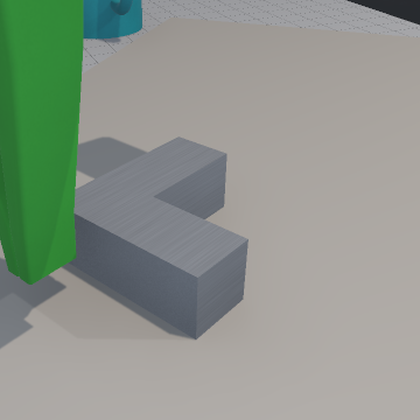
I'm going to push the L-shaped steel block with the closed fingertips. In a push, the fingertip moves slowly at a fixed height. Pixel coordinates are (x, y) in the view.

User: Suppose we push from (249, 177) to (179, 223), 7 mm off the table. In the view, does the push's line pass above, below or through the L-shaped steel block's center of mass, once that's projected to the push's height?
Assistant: Through it

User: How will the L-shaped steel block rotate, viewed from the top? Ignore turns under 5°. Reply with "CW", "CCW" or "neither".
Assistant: neither
